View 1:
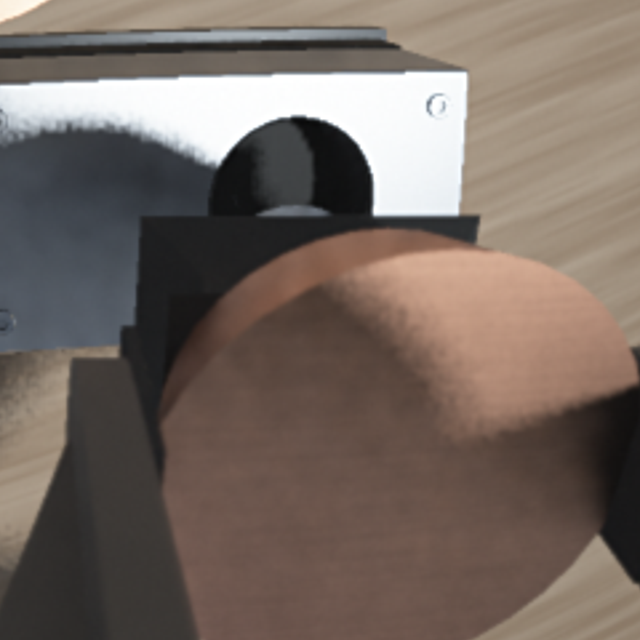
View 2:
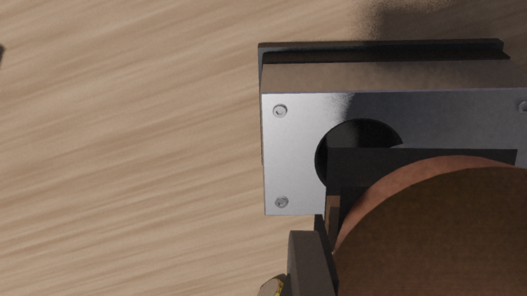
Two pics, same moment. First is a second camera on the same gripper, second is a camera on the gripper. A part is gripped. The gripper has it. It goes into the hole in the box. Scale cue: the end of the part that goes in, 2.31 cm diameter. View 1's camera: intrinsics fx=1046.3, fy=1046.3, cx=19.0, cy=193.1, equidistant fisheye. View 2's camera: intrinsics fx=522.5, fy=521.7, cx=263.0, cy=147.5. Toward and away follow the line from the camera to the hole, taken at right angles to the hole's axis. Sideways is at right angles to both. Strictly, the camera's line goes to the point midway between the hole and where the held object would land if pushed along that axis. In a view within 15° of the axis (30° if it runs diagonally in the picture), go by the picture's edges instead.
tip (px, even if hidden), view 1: [275, 268]
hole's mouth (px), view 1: [293, 202]
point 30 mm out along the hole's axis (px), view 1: [365, 263]
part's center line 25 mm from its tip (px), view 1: [328, 356]
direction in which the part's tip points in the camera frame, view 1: [-0.03, -0.34, 0.94]
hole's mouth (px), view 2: [359, 159]
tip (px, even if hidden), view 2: [400, 175]
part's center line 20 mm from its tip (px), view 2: [421, 211]
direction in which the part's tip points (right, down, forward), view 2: [0.00, -0.36, 0.93]
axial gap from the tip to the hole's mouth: 17.5 mm
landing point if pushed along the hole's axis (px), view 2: [388, 146]
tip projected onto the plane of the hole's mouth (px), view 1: [242, 232]
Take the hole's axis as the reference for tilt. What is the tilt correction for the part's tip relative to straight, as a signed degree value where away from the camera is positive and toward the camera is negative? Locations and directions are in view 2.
-4°
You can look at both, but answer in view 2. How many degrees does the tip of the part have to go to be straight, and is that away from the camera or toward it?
4°, toward the camera
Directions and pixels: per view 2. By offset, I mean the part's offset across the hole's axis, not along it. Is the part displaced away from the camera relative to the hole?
No
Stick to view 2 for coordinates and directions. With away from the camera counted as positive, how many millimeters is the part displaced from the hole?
-1.2 mm
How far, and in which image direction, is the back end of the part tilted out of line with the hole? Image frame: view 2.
4° to the right
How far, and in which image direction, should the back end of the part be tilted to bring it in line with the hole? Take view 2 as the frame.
4° to the left
